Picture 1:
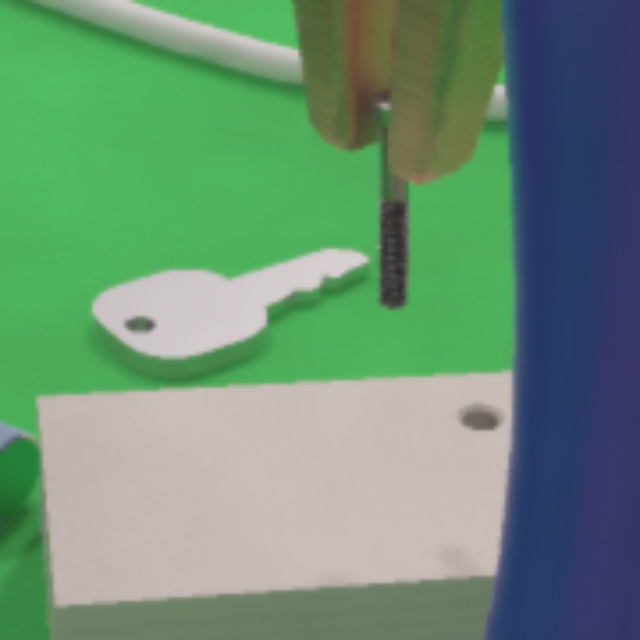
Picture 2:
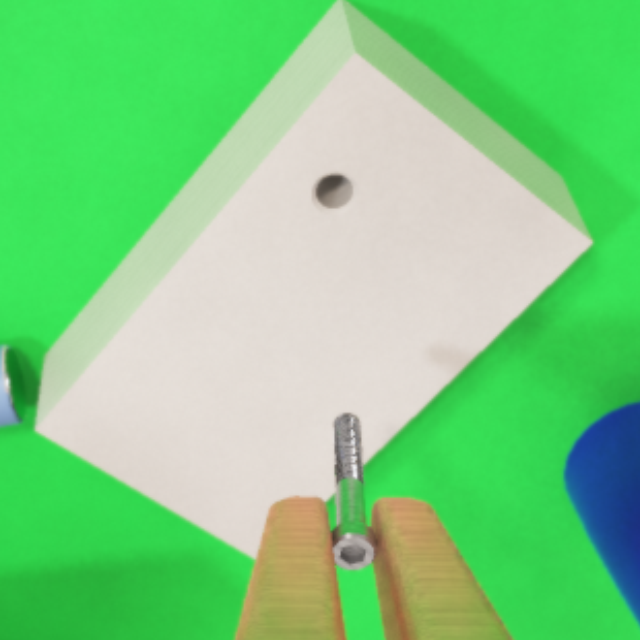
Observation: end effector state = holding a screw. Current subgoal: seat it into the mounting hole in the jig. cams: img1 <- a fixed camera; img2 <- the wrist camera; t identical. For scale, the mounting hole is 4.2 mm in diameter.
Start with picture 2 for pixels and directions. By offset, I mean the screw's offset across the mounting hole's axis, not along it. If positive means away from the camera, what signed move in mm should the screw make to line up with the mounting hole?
-16.3 mm
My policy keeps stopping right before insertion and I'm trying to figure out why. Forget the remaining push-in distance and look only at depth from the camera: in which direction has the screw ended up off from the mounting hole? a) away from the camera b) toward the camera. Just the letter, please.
a
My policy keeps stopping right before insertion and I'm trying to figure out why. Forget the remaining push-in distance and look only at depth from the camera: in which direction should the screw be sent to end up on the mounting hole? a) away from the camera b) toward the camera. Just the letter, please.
b
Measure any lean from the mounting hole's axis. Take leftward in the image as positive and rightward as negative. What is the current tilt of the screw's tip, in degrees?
-4°
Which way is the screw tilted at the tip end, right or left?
Right
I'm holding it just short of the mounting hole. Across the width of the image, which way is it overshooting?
To the left.
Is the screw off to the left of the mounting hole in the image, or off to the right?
It's off to the left.
